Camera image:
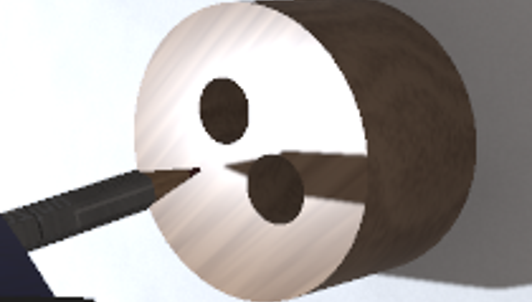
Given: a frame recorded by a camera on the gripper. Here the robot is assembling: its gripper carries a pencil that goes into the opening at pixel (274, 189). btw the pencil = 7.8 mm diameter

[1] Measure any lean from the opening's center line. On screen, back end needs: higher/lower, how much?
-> Higher, 6°
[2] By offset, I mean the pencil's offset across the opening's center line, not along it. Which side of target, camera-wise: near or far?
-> Far.
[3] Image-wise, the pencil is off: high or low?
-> High
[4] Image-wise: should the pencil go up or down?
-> Down
